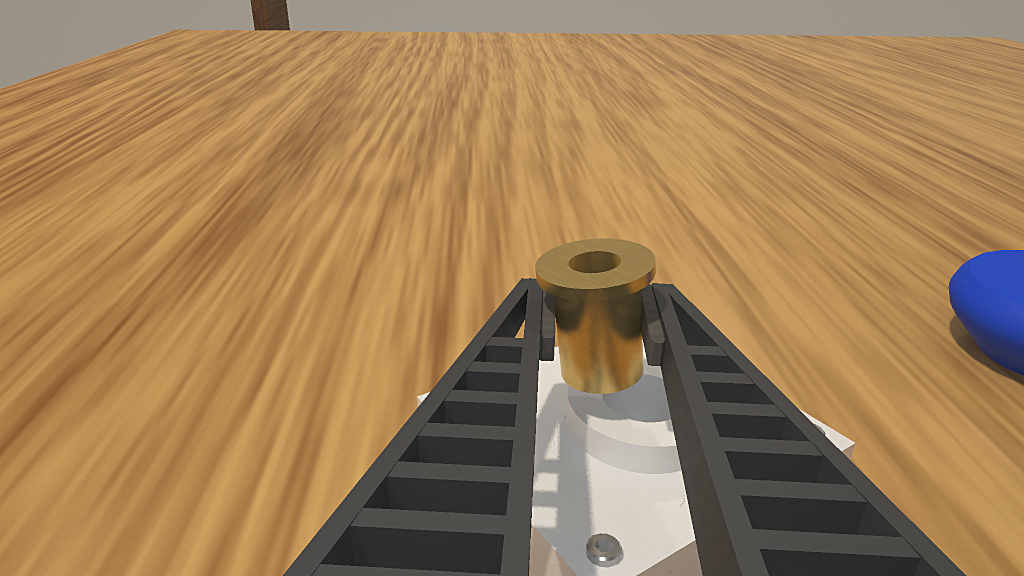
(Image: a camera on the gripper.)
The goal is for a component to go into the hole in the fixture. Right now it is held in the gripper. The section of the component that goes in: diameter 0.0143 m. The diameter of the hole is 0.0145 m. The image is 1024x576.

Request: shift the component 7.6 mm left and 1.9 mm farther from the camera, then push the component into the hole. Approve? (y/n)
No. That move goes the wrong way. Swing the component's rear end 7 deg right, pivoting on its bottom. Move the component 7.6 mm right and 1.9 mm farther from the camera. Then guide it straight in.
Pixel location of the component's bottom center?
(602, 369)
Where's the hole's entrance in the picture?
(643, 396)
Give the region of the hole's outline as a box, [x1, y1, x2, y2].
[602, 373, 684, 422]
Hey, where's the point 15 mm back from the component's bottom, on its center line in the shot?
(596, 292)
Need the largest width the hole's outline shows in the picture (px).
83
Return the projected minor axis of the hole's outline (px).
47
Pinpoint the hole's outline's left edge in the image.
(602, 391)
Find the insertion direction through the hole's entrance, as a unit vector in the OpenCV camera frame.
[-0.02, 0.89, 0.45]
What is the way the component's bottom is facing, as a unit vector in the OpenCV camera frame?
[0.11, 0.90, 0.43]
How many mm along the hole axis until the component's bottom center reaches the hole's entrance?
5.9 mm
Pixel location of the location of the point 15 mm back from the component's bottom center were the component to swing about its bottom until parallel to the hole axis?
(608, 293)
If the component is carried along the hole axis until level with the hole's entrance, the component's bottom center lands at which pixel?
(599, 397)
